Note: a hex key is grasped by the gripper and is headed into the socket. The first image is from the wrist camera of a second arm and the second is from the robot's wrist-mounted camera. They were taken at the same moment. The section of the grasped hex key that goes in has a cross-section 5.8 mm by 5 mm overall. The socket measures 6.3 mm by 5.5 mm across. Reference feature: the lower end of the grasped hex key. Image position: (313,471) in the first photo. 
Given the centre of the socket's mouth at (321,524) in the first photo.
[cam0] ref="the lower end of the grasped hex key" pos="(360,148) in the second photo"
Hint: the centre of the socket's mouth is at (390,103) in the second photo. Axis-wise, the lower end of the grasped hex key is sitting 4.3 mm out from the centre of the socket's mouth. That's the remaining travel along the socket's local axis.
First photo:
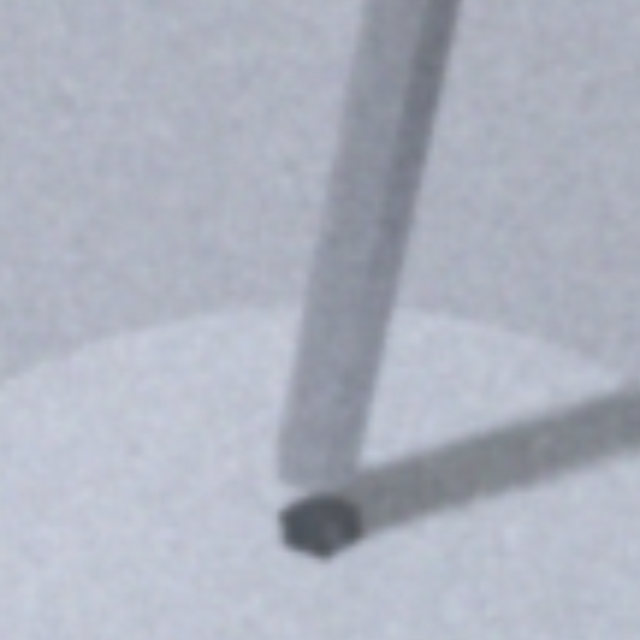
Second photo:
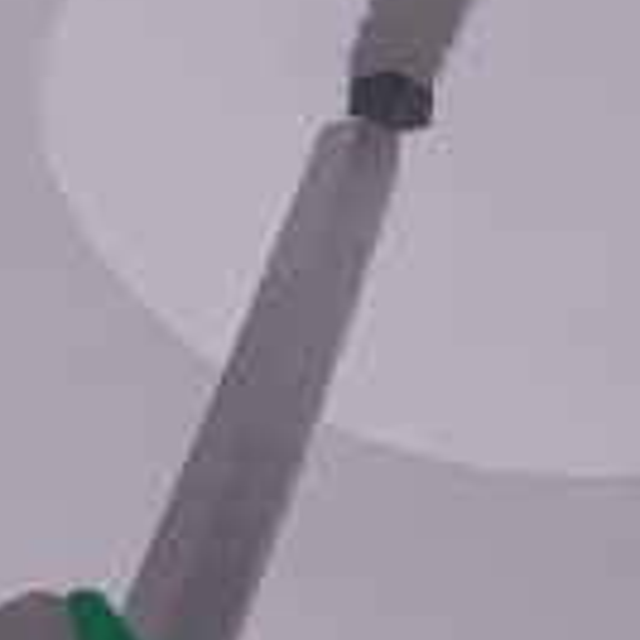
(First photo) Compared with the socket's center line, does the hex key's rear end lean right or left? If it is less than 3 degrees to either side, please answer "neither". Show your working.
Tip at (313,471)
30 mm back along its center line: (394,87)
If it were straight, that would be at (325,126)
The difference has a component of 68.4 px right
At about 16.84 px/mm, that's 68.4 / 16.84 = 4.1 mm
Its rear end leans asin(4.1 / 30) = 8° that way, so its tip points left
=> Right
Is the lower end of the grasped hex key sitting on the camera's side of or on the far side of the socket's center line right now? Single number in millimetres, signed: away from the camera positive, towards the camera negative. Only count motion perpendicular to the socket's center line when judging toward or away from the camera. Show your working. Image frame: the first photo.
The first photo: tip at (313,471), socket at (321,524)
The second photo: tip at (360,148), socket at (390,103)
Let g be the gap along the axis, d the offset away from the first photo's camera, and s the offset to the right in the first photo
s ≈ -0.7 mm
In the first photo it looks 3.5 mm out along the axis: 0.66 g + 0.75 d = 3.5
In the second photo it looks 3.1 mm out along the axis: 0.73 g - 0.37 d - 0.58 s = 3.1
Solving: g = 4.2 mm, d = 1.0 mm
=> 1.0
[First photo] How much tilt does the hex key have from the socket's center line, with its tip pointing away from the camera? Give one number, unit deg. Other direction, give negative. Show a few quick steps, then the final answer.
If it were straight, the hex key would be seen about 42° from end-on
It's seen about 52° from end-on
Its rear end leans 52 - 42 = 10° away from the camera, so its tip points towards the camera
=> -10
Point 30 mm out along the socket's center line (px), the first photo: (334,192)
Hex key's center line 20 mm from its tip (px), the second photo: (283,361)
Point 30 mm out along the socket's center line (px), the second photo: (295,505)
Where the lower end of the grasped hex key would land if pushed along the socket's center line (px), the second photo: (372,100)
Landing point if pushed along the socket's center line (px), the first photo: (311,513)
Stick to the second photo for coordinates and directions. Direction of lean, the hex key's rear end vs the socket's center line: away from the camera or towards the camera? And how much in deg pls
Towards, 12 degrees
